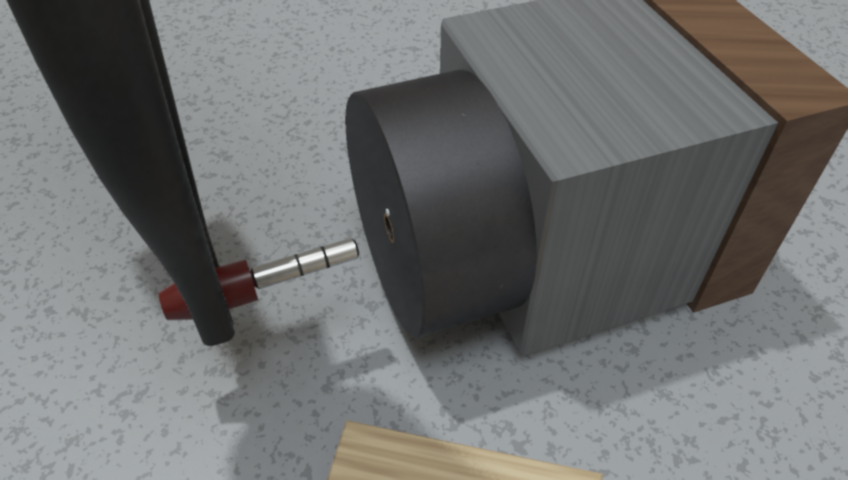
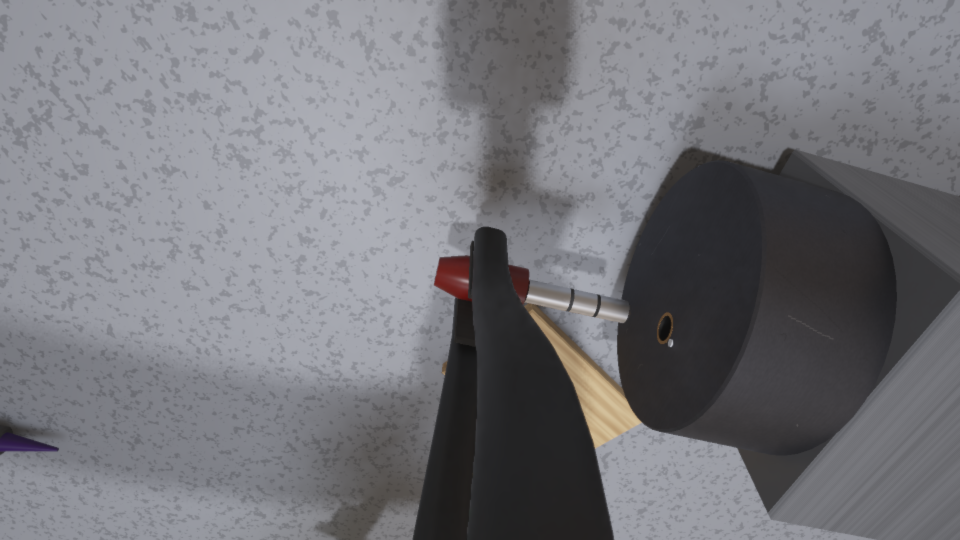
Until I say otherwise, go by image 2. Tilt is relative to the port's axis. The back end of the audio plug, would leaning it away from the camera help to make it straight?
No
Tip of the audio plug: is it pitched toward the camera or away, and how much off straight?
Toward, 2°
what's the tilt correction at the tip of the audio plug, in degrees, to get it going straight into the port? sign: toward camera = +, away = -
-2°
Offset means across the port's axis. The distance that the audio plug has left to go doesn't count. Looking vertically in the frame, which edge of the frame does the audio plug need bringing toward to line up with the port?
The bottom edge
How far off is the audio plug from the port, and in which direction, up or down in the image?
1.9 mm up
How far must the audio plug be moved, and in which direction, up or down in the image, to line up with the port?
1.9 mm down
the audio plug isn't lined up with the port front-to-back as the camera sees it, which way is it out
back, away from the camera
